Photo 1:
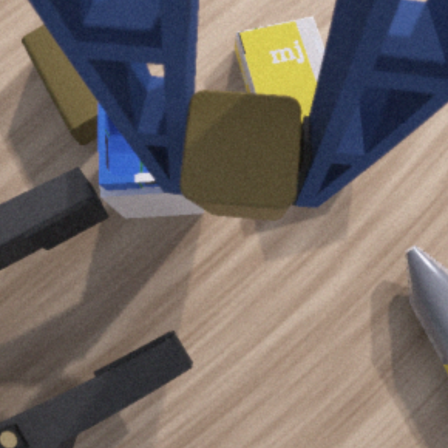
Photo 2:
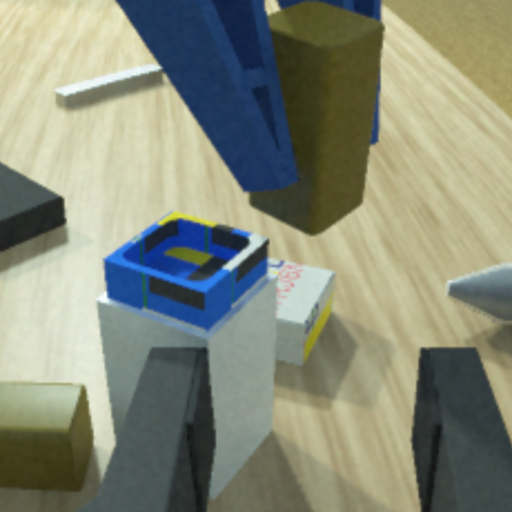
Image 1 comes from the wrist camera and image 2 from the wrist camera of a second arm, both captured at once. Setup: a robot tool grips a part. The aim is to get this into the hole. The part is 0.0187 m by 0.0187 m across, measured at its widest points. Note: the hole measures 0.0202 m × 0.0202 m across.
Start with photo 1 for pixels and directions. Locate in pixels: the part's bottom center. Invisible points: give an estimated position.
(248, 179)
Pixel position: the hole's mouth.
(144, 134)
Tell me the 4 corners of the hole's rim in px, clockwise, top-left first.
(104, 99), (182, 94), (187, 171), (106, 176)
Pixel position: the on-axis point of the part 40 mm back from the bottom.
(241, 148)
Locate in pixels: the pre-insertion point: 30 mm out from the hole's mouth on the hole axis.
(128, 91)
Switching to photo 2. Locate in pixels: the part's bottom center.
(306, 203)
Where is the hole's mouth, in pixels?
(187, 247)
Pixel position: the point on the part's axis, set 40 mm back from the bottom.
(319, 26)
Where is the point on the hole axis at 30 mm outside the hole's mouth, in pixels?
(183, 104)
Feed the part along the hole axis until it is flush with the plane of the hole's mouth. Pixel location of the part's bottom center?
(305, 216)
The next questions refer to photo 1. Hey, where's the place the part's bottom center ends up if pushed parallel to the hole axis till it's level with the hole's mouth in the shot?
(247, 181)
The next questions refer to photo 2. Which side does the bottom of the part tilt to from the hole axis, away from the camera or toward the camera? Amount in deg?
Away, 7°
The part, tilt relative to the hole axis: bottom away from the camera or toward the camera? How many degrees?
Away, 7°
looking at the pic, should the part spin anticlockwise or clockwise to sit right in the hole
anticlockwise
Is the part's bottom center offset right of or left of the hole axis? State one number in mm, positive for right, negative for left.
24.1
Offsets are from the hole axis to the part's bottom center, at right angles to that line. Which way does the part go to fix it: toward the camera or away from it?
Toward the camera, 14.1 mm.
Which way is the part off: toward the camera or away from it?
Away from the camera, 14.1 mm.
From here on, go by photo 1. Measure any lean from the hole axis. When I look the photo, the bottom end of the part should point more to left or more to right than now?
left
